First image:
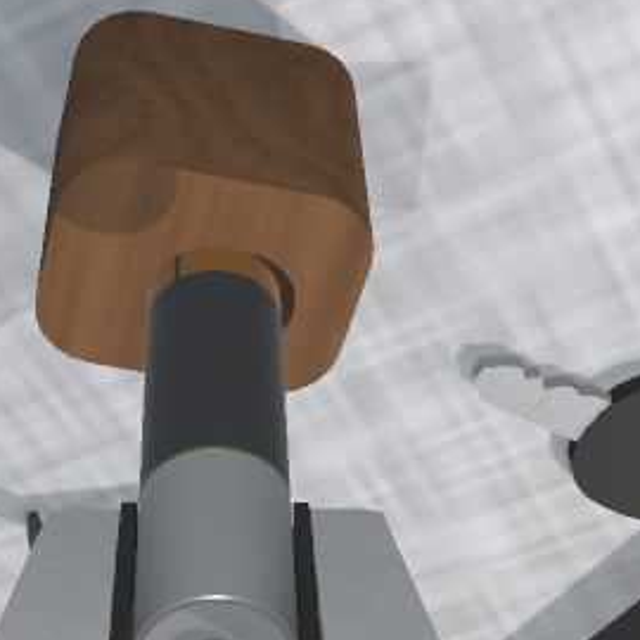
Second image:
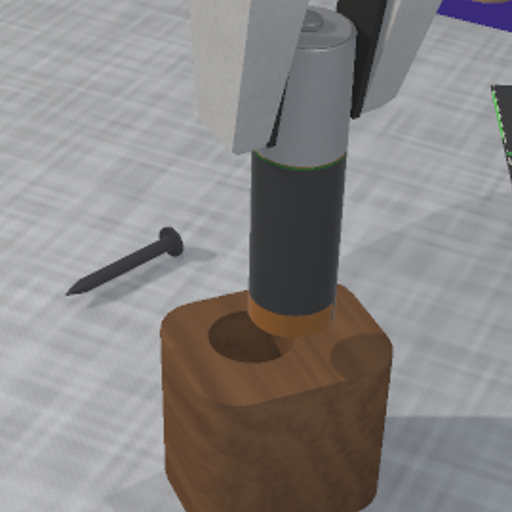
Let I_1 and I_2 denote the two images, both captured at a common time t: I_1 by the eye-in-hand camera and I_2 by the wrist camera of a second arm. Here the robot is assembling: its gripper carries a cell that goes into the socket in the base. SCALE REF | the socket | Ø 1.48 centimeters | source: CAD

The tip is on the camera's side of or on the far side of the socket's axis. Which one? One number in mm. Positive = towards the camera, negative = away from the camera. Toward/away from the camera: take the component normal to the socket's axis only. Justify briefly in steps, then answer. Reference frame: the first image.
The first image: tip at (214, 296), socket at (231, 302)
The second image: tip at (291, 312), socket at (251, 336)
Let g be the gap along the axis, d the offset away from the first image's camera, and s the offset to the right in the first image
s ≈ -1.9 mm
In the first image it looks -0.6 mm out along the axis: 0.62 g + 0.78 d + 0.01 s = -0.6
In the second image it looks 6.5 mm across the axis (right is positive): -0.61 d - 0.79 s = 6.5
Solving: g = 9.4 mm, d = -8.2 mm
Answer: 8.2

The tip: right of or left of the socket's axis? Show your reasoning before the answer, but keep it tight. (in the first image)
Tip at (214, 296), socket at (231, 302)
Gap along the axis ≈ 9.2 mm
Pushed straight in, it lands at (214, 246)
Its miss has a component of 17.0 px left
Scale that way ≈ 8.75 px/mm
Offset = 17.0 / 8.75 = 1.9 mm
Answer: left

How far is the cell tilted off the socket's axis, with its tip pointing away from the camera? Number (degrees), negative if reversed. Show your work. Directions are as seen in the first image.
Tip at (214, 296)
30 mm back along its center line: (214, 491)
If it were straight, that would be at (213, 492)
The difference has a component of 0.9 px towards the camera
At about 7.56 px/mm, that's 0.9 / 7.56 = 0.1 mm
Its back end leans asin(0.1 / 30) = 0° that way
Answer: 0
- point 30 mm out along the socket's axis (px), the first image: (233, 485)
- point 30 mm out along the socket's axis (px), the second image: (255, 184)
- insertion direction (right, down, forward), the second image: [-0.08, 0.73, 0.68]
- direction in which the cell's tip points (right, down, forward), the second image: [-0.08, 0.72, 0.68]
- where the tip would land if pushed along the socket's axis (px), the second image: (289, 356)

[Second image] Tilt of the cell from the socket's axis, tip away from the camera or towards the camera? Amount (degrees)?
0°

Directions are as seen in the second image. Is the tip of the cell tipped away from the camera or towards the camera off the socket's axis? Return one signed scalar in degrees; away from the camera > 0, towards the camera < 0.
0
